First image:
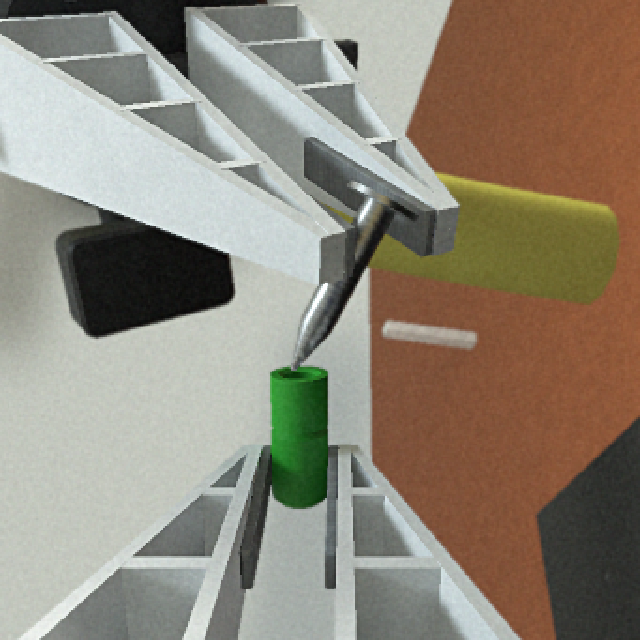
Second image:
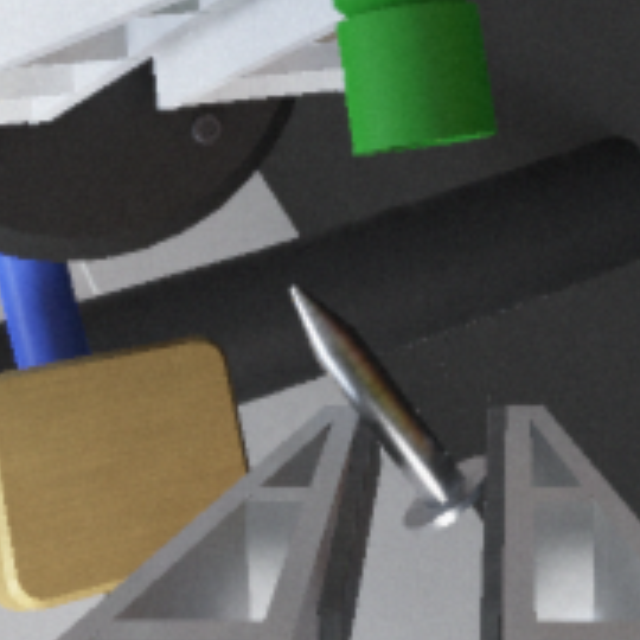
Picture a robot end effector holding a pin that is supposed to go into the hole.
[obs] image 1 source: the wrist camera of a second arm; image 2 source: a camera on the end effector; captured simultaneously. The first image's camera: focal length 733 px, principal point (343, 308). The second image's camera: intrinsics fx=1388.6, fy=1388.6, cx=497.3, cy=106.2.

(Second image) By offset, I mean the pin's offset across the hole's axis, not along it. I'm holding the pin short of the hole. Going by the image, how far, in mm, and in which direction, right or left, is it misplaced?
14.5 mm, left
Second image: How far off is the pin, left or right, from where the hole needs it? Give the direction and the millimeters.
14.5 mm left
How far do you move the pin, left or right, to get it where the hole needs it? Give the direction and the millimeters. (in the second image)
14.5 mm right
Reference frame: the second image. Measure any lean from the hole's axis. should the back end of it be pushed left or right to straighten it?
left
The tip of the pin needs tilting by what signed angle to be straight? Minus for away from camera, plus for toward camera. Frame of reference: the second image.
-8°
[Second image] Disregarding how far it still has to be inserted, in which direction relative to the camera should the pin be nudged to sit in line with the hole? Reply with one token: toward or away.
toward
